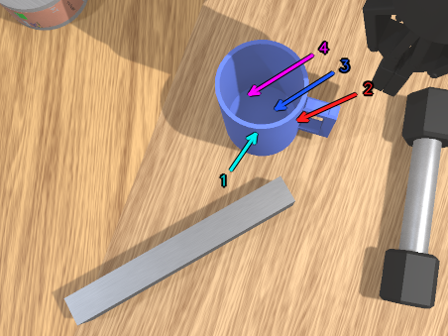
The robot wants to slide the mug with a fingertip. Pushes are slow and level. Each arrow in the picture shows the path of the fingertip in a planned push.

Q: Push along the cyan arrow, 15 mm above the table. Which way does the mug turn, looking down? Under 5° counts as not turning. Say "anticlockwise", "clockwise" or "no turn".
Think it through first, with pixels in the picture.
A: The push goes from [231, 169] to [255, 134].
In the picture, it goes mostly up.
The center of mass is at [268, 108]. Projected to the push's height, it's at [268, 116].
The push's line passes through the center of mass.
Pushing up, through the center of mass, slides it with almost no turn.
Answer: no turn
